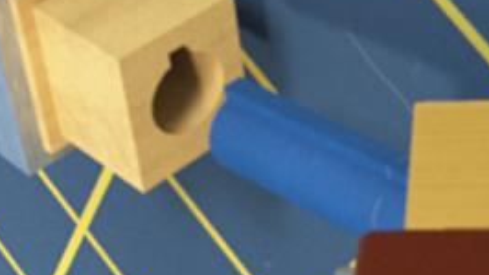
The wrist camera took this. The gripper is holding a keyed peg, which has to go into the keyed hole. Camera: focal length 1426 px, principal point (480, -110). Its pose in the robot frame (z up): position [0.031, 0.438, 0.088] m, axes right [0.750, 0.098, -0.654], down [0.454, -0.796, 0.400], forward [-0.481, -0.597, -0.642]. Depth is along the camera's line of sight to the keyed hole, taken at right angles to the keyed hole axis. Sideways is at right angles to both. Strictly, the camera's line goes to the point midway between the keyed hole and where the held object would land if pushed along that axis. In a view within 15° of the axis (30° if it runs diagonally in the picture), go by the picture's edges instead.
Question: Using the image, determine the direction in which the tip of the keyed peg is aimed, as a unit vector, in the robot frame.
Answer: [-0.96, -0.27, 0.00]
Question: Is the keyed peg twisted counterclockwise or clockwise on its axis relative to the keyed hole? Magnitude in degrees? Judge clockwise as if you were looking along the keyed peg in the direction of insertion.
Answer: 0°
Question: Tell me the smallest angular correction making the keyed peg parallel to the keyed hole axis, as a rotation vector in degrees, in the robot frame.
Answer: [0, 0, -6]
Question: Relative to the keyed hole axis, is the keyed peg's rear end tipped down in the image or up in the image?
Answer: up
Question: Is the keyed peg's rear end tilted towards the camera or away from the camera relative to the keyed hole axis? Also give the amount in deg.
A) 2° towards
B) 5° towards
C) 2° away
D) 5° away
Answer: B
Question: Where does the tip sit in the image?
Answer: (238, 125)
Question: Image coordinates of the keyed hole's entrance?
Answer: (188, 93)
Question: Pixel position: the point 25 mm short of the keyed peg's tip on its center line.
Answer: (379, 196)
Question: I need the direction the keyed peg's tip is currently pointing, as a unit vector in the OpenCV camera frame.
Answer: [-0.75, -0.22, 0.63]
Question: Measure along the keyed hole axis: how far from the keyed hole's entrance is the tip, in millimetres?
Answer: 10 mm
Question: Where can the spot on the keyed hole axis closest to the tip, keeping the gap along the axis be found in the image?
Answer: (237, 123)
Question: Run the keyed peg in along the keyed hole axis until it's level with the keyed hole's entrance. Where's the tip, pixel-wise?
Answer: (189, 94)
